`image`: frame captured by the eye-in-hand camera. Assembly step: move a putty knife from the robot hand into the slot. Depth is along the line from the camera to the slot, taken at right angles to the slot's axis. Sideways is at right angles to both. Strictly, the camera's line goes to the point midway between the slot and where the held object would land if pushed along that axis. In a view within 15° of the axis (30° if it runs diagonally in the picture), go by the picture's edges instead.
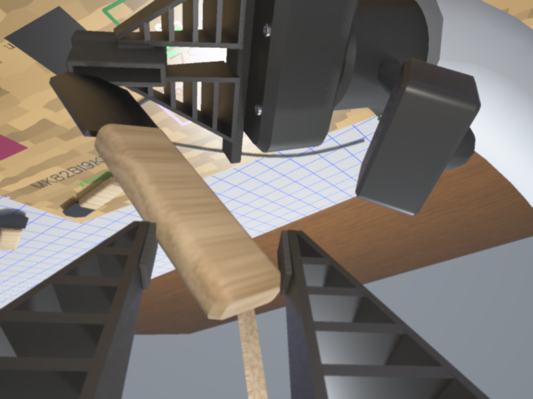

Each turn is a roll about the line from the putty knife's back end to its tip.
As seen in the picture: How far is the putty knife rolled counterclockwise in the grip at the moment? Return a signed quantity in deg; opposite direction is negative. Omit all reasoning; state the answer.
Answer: -26
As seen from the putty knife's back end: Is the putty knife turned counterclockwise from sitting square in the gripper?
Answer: No
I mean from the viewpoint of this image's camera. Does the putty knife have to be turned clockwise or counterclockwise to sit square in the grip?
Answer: Counterclockwise
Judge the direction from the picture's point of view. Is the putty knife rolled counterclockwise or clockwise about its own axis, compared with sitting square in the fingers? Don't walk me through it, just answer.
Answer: Clockwise
